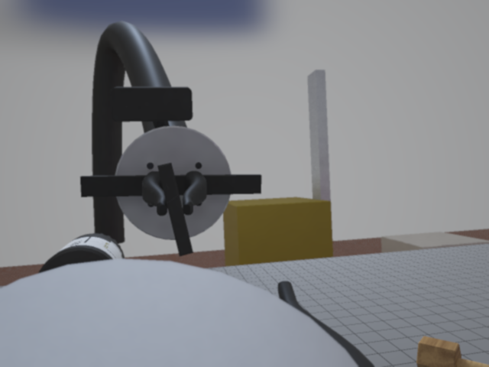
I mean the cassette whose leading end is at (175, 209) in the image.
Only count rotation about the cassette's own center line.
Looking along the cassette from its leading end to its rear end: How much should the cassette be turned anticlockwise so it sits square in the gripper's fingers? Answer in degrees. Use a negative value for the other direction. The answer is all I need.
-13
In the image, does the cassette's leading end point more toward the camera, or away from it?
toward
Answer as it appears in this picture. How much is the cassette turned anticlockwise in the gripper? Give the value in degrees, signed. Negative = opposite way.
13
